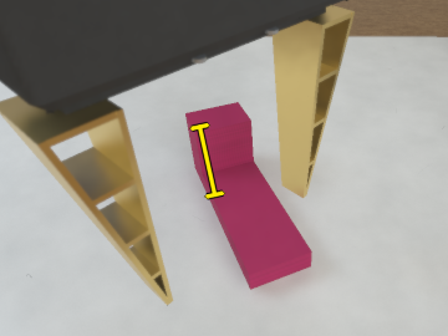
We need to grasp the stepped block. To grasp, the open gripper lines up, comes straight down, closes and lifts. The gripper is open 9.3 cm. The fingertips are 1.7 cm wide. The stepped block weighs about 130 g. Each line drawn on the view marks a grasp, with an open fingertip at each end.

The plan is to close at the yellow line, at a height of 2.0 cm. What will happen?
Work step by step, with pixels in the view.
Open fingertips: (199, 126) and (214, 194)
Way in: clear.
The fingers overlap it by 3.4 cm from their tips.
Width at the pads: 3.2 cm
Once gripped, the pads press on it head-on.
Weight: about 130 g
Center of mass: (235, 179), 3.6 cm horizontally from the middle of where it's gripped
The pads can hold that.
Answer: It's held firmly, and lifts cleanly.
